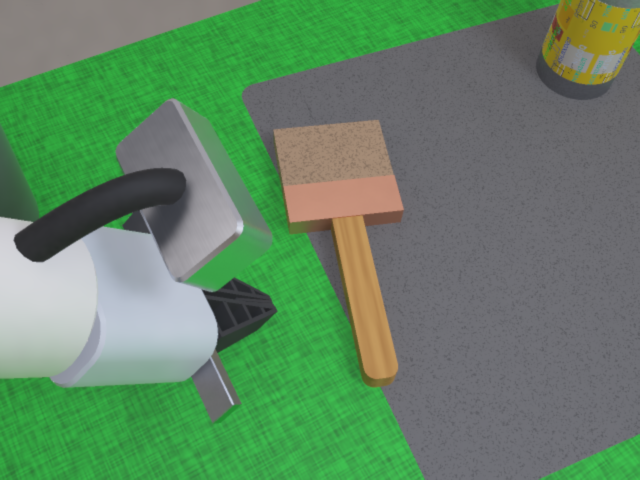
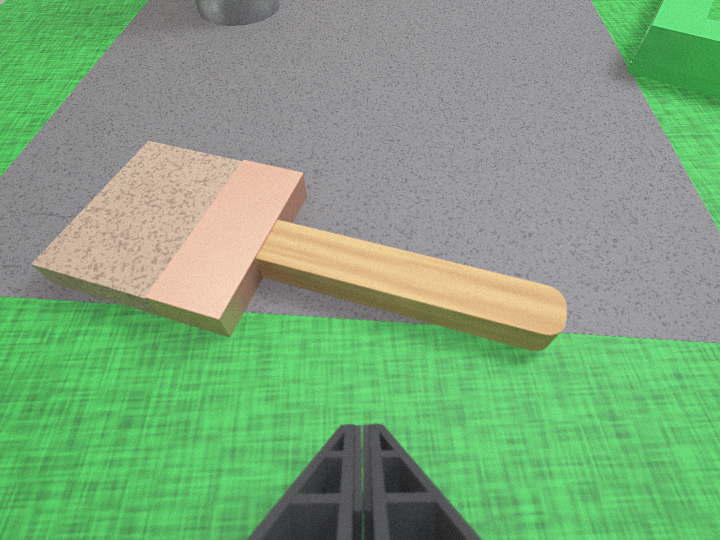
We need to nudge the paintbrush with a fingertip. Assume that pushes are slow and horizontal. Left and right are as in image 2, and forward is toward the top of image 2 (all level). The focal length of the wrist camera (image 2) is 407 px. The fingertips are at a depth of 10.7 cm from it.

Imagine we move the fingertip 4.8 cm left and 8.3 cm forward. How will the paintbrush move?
It slides along with almost no turn.
